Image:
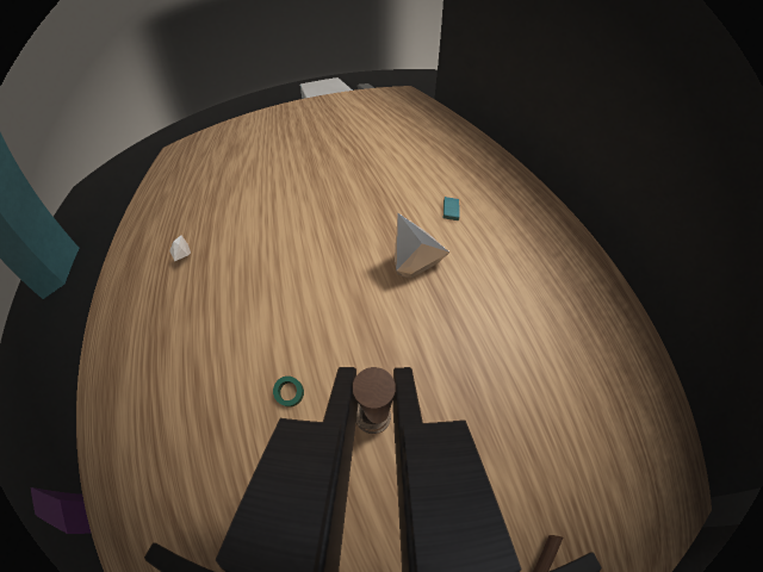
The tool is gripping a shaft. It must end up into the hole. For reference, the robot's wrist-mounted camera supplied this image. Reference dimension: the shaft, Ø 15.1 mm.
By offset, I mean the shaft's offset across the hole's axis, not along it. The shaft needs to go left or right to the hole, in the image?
Left
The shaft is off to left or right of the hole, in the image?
Right
